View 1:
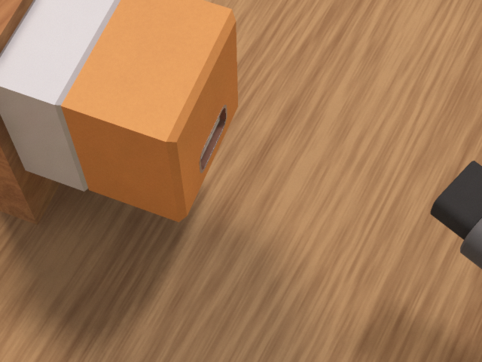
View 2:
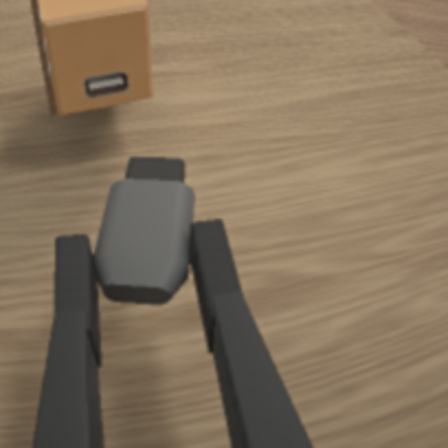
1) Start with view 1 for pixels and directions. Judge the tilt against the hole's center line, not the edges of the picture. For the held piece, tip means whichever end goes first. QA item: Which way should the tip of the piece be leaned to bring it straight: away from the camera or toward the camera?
The tip should be leaned 11° toward the camera.

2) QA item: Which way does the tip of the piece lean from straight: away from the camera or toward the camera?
The tip leans 11° away from the camera.

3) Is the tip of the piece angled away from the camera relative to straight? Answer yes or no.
yes

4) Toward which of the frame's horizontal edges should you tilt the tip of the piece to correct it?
Toward the bottom edge

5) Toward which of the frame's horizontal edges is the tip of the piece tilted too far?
Toward the top edge

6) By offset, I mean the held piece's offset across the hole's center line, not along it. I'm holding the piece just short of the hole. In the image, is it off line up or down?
up

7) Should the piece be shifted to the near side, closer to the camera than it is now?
No
